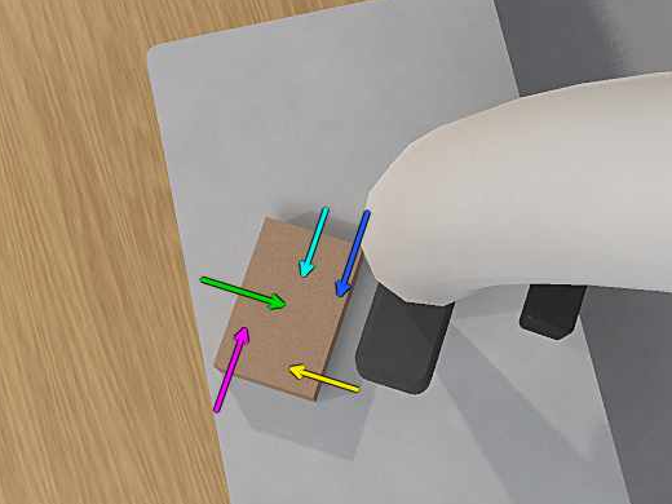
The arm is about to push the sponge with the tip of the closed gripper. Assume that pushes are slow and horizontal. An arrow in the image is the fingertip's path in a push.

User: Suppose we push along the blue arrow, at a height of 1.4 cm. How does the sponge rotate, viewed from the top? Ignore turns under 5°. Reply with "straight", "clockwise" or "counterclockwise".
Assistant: clockwise

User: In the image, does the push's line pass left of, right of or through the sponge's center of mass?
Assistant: Right of it

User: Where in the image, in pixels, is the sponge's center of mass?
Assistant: (290, 309)
